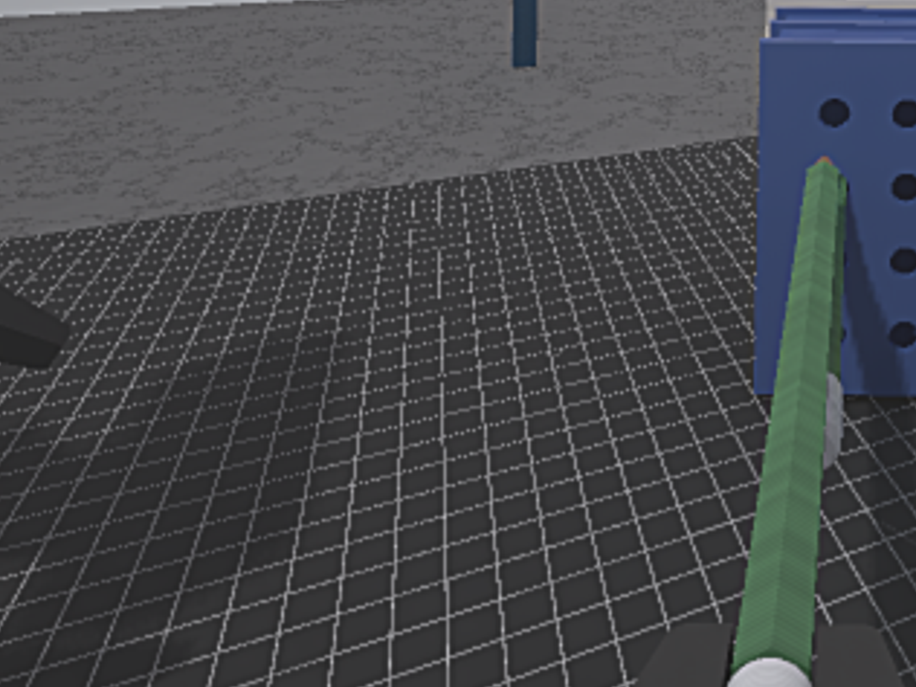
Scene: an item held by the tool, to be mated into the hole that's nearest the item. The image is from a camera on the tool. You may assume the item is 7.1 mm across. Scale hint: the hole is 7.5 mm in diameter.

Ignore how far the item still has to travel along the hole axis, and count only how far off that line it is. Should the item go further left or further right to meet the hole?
right
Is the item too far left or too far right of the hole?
left
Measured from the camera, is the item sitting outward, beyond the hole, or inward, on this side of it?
Outward
